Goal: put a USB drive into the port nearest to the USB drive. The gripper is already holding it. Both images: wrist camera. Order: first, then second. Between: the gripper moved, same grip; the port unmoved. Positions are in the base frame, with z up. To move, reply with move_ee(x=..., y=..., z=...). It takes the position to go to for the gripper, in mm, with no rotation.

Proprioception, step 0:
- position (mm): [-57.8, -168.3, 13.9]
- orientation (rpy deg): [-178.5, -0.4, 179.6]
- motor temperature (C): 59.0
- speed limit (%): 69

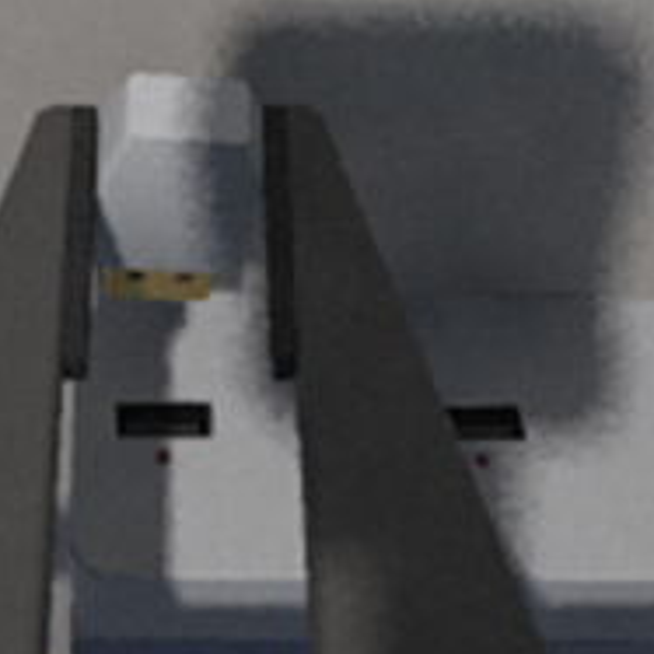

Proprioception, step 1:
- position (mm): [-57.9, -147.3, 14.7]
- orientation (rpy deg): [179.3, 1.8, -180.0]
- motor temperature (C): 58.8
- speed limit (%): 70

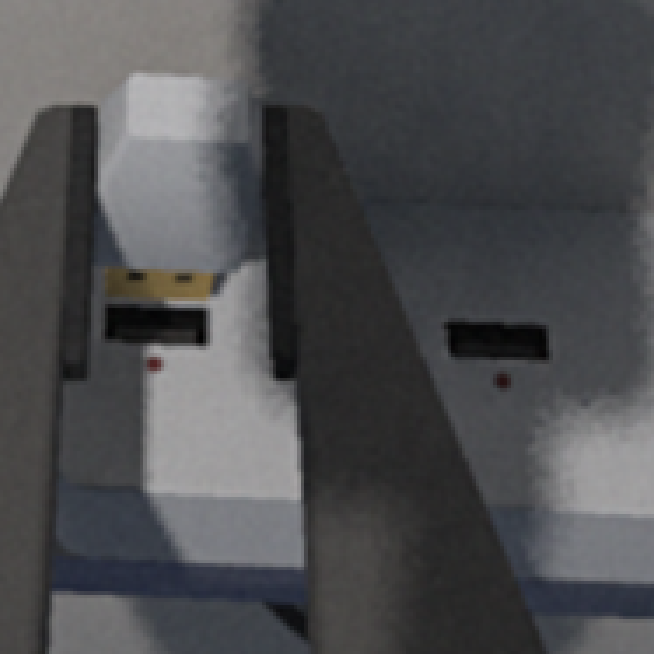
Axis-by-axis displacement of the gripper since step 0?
[-0.1, 21.0, 0.8]
